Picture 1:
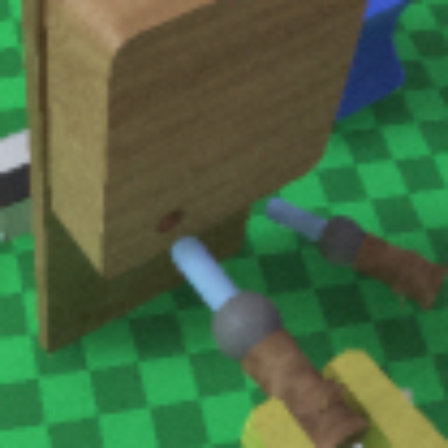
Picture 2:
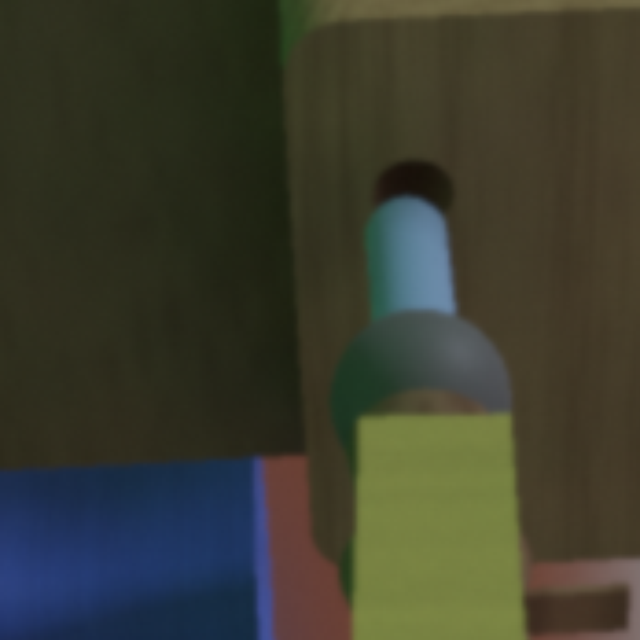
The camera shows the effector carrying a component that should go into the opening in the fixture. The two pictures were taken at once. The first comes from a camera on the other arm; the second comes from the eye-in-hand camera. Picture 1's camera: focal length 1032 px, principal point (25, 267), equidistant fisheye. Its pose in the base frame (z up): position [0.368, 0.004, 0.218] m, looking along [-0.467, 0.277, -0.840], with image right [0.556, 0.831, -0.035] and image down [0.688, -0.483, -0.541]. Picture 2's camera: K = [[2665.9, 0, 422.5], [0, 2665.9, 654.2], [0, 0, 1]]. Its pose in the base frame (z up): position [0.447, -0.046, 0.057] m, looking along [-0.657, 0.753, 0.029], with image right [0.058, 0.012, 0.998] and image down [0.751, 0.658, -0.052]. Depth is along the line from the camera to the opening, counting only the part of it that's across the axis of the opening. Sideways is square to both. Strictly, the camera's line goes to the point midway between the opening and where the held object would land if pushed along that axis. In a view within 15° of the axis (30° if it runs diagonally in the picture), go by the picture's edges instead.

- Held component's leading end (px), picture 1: (181, 245)
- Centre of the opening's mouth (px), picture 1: (170, 221)
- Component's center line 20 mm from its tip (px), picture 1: (247, 326)
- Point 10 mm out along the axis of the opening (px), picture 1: (202, 260)
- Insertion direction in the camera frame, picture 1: [-0.50, -0.72, 0.48]
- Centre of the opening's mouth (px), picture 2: (413, 193)
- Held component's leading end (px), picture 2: (405, 224)
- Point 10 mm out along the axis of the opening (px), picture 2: (420, 275)
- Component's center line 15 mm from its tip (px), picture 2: (416, 352)
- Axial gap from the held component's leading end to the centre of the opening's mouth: 5 mm
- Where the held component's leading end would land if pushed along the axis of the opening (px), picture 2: (401, 184)
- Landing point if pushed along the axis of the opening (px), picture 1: (166, 226)

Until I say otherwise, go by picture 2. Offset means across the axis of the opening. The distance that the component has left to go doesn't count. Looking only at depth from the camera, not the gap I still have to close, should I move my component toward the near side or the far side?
Toward the far side.

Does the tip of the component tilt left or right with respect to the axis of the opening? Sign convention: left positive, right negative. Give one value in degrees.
0

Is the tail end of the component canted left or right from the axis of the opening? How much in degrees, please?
0°
